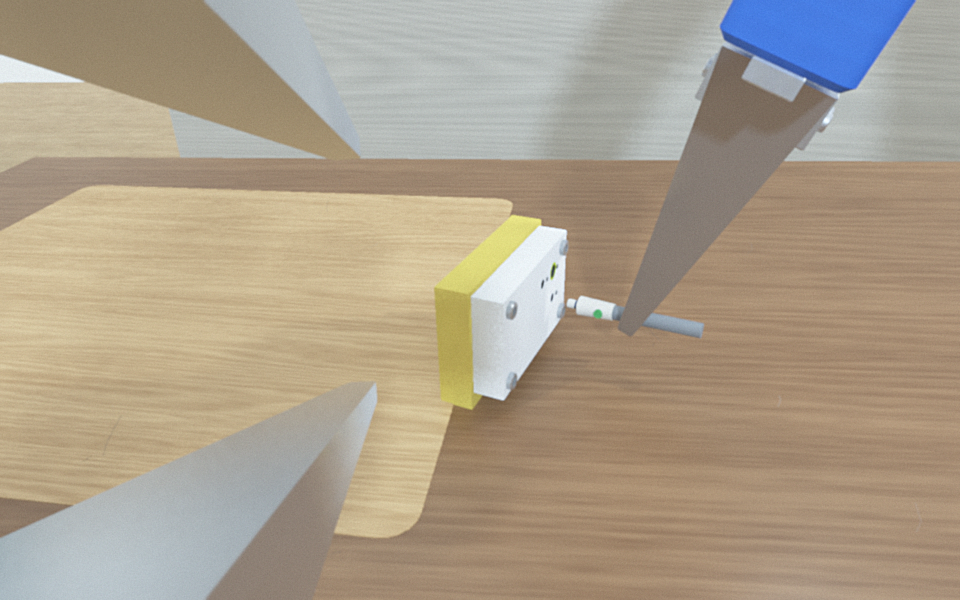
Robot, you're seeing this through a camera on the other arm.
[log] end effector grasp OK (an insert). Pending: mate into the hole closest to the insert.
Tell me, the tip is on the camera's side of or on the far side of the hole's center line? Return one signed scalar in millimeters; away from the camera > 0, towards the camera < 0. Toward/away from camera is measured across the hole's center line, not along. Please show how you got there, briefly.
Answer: Tip at (568, 303), hole at (552, 297)
Gap along the axis ≈ 7.9 mm
Pushed straight in, it lands at (550, 299)
Its miss has a component of 1.0 px towards the camera
Scale that way ≈ 0.67 px/mm
Offset = 1.0 / 0.67 = 1.5 mm
So: -1.5
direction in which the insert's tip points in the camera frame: [-0.89, -0.20, 0.42]
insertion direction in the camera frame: [-0.91, -0.19, 0.38]
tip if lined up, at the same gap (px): (569, 300)
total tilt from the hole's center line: 3°
